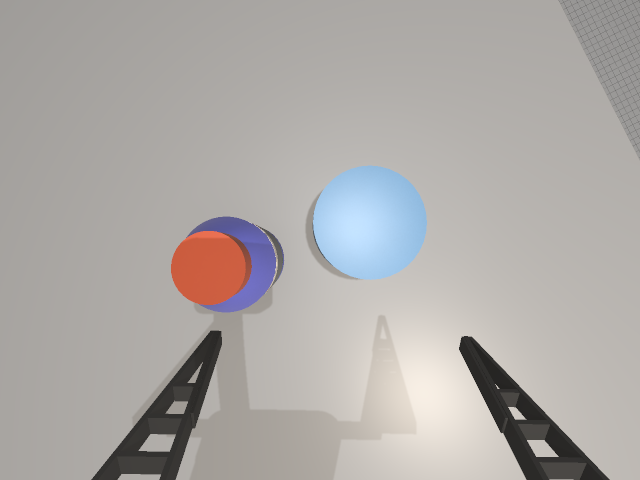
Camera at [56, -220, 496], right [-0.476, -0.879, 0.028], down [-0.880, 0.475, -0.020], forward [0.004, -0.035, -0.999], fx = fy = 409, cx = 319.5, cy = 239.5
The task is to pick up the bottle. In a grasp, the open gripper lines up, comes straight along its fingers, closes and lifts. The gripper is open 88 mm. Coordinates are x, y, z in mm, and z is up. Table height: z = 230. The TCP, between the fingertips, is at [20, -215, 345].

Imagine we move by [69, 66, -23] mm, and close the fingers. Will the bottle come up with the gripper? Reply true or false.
false

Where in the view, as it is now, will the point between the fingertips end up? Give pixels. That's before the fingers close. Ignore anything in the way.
[121, 259]

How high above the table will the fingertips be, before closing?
92 mm

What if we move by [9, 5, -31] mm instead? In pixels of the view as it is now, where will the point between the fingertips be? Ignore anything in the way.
[315, 311]

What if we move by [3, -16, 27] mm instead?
[390, 325]

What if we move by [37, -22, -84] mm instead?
[332, 232]

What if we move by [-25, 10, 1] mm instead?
[351, 412]

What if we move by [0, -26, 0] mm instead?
[403, 305]

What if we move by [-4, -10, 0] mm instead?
[370, 335]

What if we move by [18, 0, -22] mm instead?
[317, 290]
